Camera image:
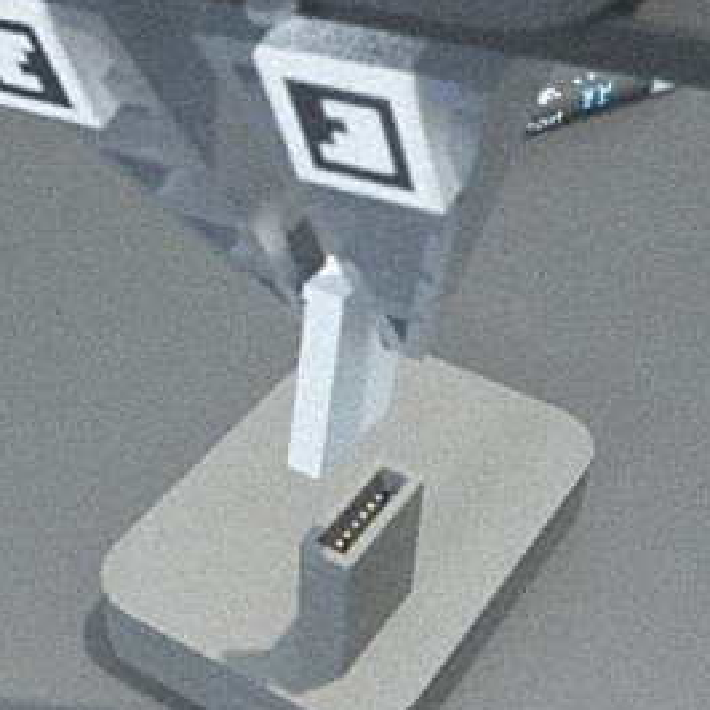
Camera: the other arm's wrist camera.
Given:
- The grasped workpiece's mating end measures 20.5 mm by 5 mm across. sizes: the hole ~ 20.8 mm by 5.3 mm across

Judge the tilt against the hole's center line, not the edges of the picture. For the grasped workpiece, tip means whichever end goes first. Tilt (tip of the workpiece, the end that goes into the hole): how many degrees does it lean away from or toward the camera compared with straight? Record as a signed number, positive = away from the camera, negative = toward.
-5.4°
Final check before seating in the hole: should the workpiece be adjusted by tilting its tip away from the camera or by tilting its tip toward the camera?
It should be adjusted by tilting its tip 5.4° away from the camera.
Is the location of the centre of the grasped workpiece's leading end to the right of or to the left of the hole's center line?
Left
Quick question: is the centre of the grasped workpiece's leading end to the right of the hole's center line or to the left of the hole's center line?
Left
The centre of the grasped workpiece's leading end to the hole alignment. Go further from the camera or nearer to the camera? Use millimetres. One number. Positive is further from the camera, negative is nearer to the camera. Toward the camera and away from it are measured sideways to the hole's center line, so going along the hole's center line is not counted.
10.4
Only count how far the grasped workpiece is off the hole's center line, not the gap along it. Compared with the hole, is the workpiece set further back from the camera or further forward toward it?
Further forward
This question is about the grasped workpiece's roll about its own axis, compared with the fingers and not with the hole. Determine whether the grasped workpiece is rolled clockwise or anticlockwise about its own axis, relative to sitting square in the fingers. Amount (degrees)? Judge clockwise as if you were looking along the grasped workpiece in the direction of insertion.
4.1 deg anticlockwise
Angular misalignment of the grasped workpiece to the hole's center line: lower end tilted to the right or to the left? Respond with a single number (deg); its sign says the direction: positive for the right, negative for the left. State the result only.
-3.9
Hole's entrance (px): (364, 508)
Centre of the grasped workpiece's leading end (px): (339, 438)
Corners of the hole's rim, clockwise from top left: (382, 465), (410, 478), (344, 554), (315, 541)
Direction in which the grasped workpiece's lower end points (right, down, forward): [-0.09, 0.76, 0.64]
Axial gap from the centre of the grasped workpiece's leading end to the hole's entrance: 24.6 mm
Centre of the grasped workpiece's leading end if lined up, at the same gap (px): (373, 393)
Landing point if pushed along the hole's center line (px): (332, 554)
